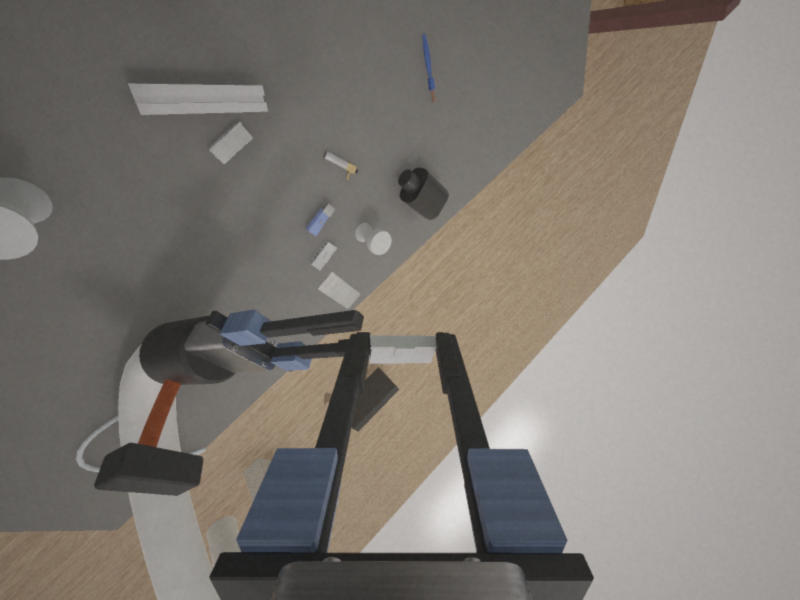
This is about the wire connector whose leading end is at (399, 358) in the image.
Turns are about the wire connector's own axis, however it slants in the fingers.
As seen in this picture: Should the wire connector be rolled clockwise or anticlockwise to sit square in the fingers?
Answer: clockwise

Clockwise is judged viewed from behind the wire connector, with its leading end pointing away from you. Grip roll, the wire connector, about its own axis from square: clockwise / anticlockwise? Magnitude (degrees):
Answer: 8° anticlockwise

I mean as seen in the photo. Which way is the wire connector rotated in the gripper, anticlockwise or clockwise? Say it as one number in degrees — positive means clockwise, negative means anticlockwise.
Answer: -8
